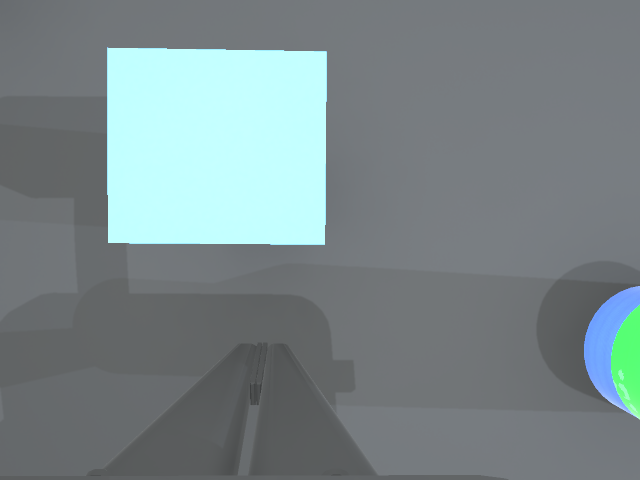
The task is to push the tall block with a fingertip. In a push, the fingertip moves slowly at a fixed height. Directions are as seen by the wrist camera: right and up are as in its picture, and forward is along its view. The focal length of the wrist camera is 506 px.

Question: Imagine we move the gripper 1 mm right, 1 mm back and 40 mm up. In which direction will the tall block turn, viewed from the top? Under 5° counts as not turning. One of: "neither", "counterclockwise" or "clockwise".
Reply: neither

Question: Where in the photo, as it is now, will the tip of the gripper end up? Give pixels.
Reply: (264, 213)

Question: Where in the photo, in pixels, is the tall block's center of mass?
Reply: (253, 179)
